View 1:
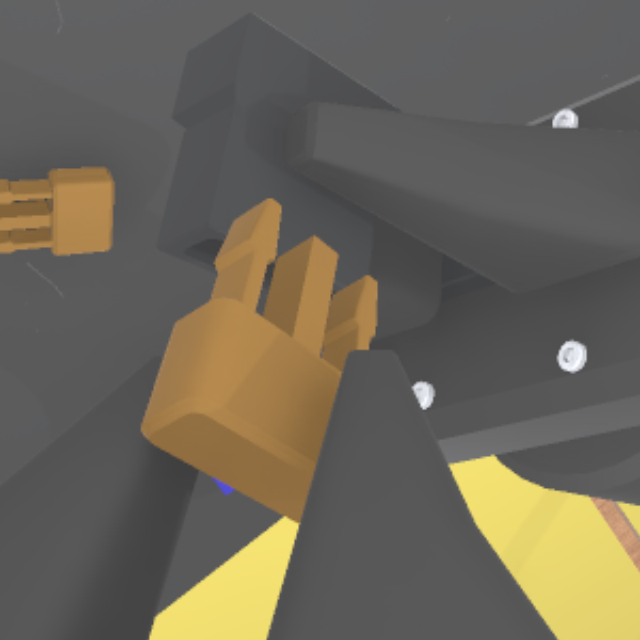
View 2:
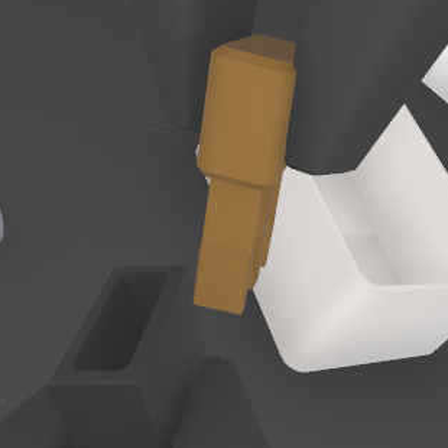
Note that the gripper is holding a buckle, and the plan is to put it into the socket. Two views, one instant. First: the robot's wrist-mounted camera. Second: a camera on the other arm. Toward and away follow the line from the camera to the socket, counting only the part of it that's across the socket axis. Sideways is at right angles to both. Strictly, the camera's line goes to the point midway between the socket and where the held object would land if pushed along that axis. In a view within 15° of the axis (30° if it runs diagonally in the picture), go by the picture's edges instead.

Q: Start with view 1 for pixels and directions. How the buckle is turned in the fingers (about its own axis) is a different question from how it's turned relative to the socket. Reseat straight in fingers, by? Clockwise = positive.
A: +32°

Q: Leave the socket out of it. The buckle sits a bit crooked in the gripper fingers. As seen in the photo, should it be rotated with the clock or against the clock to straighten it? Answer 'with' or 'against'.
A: with

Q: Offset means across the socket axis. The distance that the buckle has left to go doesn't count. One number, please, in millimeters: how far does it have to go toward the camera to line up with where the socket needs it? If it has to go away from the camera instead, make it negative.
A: -14.7 mm

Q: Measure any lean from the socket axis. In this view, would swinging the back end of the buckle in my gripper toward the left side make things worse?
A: Yes

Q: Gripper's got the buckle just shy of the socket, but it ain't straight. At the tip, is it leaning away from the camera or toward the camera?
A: Away

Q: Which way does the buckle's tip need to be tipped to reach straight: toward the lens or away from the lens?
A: Toward the lens, by 19°.

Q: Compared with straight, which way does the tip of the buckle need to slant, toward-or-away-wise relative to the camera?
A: Toward the camera

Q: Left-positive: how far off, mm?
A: -4.8 mm

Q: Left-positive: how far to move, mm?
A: 4.8 mm

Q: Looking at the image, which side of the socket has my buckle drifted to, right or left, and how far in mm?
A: Right, 4.8 mm

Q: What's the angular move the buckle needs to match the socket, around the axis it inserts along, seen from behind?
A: 2 degrees counterclockwise

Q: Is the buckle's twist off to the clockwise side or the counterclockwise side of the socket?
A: clockwise

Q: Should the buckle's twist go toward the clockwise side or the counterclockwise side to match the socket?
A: counterclockwise
